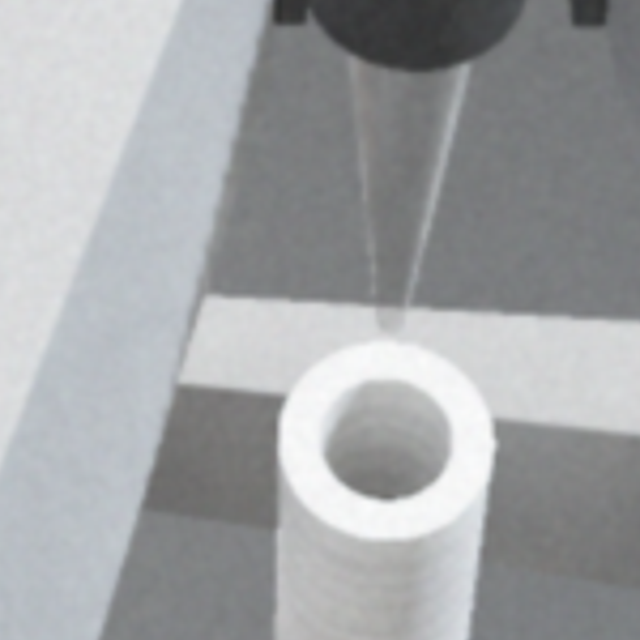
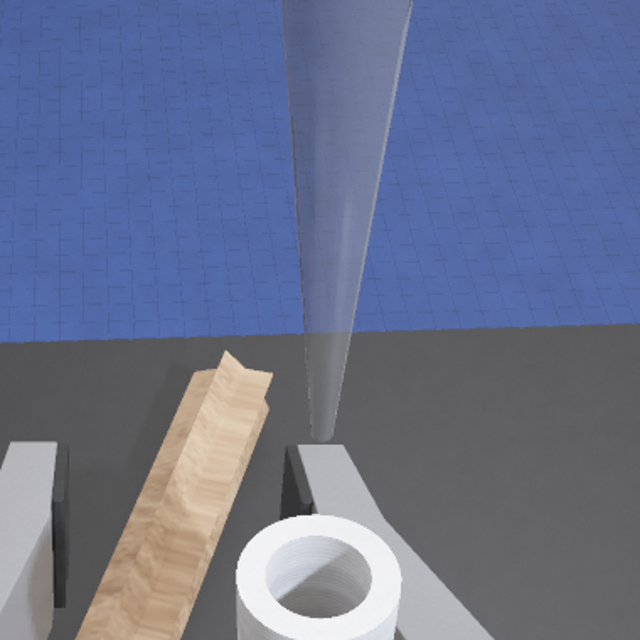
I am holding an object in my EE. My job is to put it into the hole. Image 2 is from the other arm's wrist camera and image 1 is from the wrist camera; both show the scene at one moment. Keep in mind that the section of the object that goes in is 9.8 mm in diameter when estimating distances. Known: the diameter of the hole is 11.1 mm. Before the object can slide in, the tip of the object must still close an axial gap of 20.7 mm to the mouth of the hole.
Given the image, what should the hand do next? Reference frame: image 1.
It's lined up and straight, so guide it straight in.

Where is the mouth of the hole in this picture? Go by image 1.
(386, 439)

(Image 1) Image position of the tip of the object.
(390, 323)

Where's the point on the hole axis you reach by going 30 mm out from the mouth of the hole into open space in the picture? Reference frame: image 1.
(400, 260)

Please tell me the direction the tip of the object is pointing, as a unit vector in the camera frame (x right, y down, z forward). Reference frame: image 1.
[-0.01, 0.60, 0.80]

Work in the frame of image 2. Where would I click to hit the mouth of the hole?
(318, 575)

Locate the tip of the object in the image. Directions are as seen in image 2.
(321, 434)

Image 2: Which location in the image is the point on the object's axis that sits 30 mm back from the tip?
(338, 145)

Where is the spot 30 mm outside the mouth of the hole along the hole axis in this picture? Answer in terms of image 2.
(332, 359)

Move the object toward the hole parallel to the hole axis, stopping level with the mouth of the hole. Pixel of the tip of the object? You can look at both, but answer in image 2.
(313, 574)

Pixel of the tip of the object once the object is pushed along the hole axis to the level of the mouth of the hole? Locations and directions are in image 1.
(381, 443)

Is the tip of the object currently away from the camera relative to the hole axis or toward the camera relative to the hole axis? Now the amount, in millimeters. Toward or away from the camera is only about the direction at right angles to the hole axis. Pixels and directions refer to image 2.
0 mm
